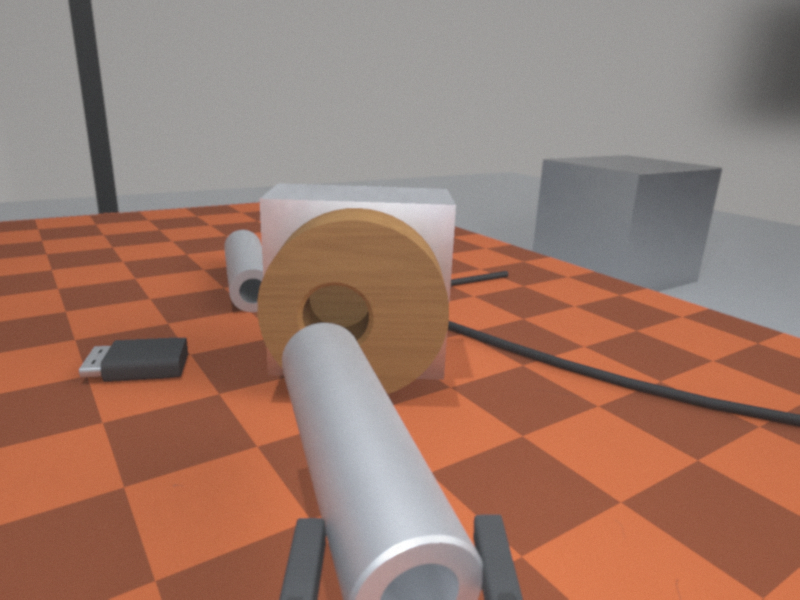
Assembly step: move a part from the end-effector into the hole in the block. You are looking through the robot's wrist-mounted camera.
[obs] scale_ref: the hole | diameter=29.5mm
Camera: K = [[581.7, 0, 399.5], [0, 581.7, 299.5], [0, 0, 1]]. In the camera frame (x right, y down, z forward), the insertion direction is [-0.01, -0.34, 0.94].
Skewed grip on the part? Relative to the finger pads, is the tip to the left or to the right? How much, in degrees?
17° left

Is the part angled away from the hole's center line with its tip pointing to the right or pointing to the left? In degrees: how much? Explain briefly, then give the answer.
Tip at (321, 359)
50 mm back along its center line: (352, 433)
If it were straight, that would be at (301, 435)
The difference has a component of 48.6 px to the right
At about 3.48 px/mm, that's 48.6 / 3.48 = 14.0 mm
Its back end leans asin(14.0 / 50) = 16° that way, so its tip points to the left
Final answer: 16° left

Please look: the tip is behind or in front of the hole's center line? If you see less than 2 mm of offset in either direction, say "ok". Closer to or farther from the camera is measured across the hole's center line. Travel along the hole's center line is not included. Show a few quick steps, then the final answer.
Tip at (321, 359), hole at (335, 318)
Gap along the axis ≈ 44.3 mm
Pushed straight in, it lands at (333, 315)
Its miss has a component of 2.5 px toward the viewer
Scale that way ≈ 2.11 px/mm
Offset = 2.5 / 2.11 = 1.2 mm
Final answer: ok

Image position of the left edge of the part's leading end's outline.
(282, 354)

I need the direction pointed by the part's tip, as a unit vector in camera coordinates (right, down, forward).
[-0.30, -0.34, 0.89]

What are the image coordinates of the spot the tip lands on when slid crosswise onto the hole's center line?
(324, 363)
